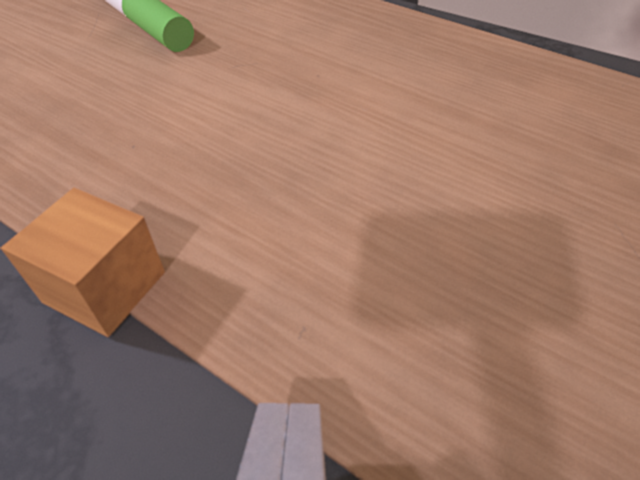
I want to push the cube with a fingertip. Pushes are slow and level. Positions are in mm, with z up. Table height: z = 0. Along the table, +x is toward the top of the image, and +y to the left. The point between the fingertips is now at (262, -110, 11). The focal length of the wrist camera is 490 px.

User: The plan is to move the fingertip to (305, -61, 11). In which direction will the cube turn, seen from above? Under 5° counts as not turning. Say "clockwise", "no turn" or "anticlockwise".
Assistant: no turn
